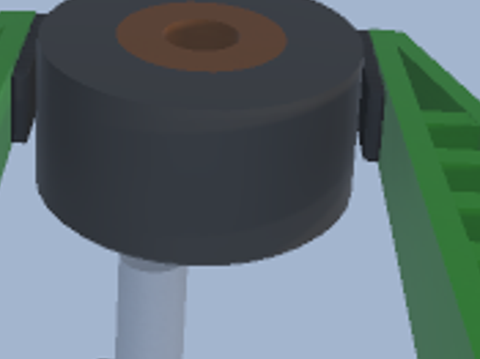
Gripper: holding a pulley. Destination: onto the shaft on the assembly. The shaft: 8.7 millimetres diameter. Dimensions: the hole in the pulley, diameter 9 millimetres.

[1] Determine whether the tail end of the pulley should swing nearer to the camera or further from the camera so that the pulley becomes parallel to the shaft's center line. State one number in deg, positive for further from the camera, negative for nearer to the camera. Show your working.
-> If it were straight, the pulley would be seen about 60° from end-on
It's seen about 60° from end-on
Its tail end leans 60 - 60 = 0°
Final answer: 0
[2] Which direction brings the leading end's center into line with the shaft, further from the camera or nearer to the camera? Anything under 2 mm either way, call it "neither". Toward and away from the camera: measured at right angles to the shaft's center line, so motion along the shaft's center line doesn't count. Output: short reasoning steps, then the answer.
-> Leading end at (193, 177), shaft at (153, 252)
Gap along the axis ≈ 13.2 mm
Pushed straight on, it lands at (188, 274)
Its miss has a component of 21.3 px nearer to the camera
Scale that way ≈ 4.73 px/mm
Offset = 21.3 / 4.73 = 4.5 mm
Final answer: further
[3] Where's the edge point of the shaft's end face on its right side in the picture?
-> (188, 253)
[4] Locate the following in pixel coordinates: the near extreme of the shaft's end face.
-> (152, 272)
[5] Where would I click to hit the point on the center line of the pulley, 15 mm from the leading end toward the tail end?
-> (200, 62)
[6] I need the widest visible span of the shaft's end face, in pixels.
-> 69 px
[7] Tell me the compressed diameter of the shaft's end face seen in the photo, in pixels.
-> 40 px
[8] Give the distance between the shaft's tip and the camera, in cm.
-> 16.5 cm
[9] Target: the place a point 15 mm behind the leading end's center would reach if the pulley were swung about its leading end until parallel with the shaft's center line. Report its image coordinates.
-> (200, 62)
